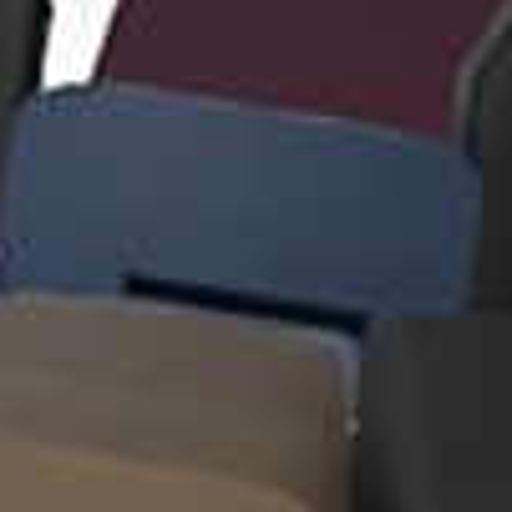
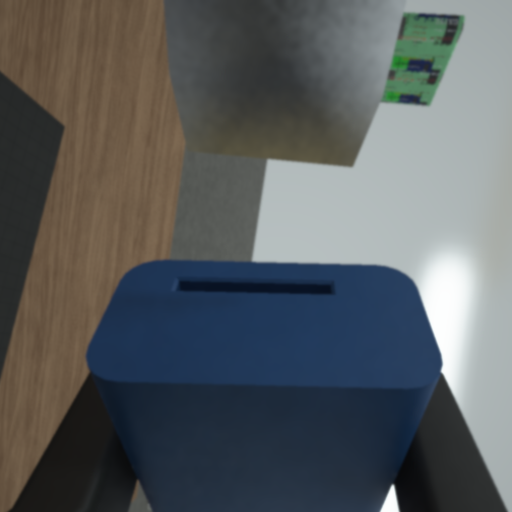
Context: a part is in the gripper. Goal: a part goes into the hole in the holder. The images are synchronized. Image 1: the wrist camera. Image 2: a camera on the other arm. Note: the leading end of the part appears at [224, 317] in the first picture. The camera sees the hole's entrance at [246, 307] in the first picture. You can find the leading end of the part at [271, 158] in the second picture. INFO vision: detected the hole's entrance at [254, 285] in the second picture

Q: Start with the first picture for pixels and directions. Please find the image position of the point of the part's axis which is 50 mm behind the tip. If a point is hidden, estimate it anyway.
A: [176, 375]
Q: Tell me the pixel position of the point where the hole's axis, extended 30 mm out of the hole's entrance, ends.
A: [255, 349]
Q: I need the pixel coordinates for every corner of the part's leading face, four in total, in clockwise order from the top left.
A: [117, 295], [335, 332], [333, 339], [116, 301]
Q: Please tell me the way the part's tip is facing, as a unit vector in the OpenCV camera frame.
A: [0.11, 0.09, 0.99]
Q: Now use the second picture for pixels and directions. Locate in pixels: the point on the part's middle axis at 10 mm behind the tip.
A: [279, 61]
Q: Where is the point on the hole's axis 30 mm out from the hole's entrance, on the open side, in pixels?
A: [247, 56]
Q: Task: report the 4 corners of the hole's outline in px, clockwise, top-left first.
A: [178, 278], [331, 282], [332, 292], [174, 289]
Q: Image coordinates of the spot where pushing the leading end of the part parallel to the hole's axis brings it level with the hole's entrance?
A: [270, 290]
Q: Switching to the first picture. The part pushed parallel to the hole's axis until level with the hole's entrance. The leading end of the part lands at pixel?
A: [222, 292]
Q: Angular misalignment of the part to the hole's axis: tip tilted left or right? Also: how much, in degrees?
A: Right, 4°
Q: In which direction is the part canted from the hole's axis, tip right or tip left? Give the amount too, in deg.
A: Right, 4°
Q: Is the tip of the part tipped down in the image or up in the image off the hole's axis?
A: Down
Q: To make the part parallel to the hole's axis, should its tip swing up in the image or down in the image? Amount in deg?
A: Up, 2°
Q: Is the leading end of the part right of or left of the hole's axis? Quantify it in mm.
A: Left, 2.3 mm
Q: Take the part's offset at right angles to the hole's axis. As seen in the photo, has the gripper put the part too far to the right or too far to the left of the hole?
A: It has put it too far to the left.
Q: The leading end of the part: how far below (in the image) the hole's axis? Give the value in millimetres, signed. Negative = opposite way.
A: -1.4
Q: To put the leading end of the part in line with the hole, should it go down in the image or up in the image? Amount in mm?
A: Down, 1.4 mm
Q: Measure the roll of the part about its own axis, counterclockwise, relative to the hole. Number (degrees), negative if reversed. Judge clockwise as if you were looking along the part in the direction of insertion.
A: 0
